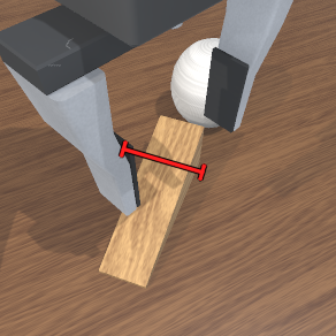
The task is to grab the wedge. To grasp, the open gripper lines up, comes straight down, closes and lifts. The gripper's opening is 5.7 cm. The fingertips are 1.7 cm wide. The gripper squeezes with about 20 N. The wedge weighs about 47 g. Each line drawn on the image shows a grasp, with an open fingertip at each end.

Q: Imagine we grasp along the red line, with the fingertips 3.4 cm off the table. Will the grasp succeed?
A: No
